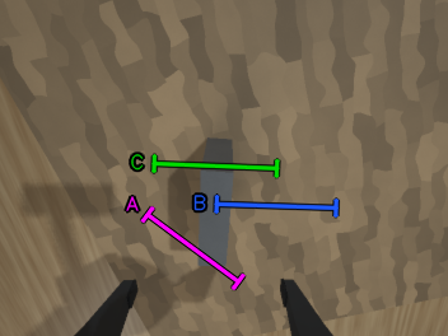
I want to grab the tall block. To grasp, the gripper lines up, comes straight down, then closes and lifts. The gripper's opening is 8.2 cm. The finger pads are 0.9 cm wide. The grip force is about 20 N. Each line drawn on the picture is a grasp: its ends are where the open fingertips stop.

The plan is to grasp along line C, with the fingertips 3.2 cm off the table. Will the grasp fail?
No
